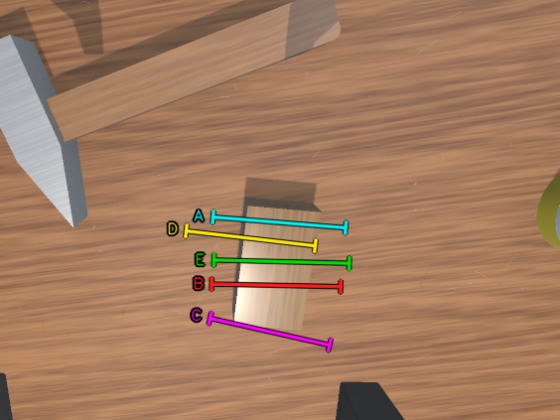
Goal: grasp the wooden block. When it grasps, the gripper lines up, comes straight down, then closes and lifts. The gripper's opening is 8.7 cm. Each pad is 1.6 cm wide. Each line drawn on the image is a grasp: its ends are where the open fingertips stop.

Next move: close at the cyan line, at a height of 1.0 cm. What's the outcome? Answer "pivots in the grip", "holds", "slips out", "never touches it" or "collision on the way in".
holds
